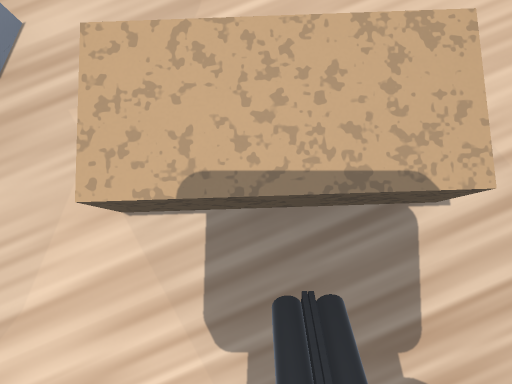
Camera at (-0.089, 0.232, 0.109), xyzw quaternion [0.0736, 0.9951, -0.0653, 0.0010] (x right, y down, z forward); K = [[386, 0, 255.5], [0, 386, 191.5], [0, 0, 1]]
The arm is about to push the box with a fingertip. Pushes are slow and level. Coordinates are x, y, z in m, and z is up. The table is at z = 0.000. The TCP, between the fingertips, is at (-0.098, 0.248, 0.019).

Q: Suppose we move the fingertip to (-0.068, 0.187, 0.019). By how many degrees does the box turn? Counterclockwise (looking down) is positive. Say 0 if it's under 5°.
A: -37

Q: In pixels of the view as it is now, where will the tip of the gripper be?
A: (145, 69)
